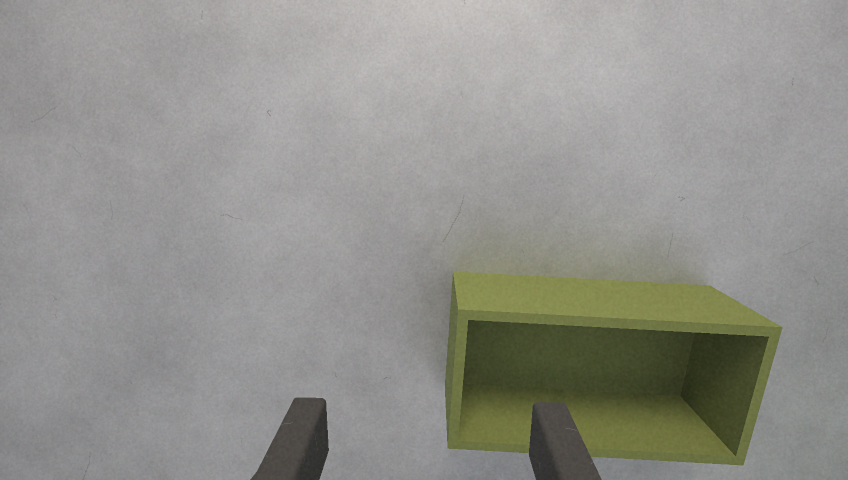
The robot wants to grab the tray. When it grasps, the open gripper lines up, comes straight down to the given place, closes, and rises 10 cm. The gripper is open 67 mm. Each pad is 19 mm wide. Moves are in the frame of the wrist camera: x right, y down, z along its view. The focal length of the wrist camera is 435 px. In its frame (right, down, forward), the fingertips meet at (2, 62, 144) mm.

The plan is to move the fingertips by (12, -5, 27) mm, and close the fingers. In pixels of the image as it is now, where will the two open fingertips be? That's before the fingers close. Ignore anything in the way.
(373, 383) and (543, 386)

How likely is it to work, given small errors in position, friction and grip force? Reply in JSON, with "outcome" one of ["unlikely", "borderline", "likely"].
{"outcome": "borderline"}
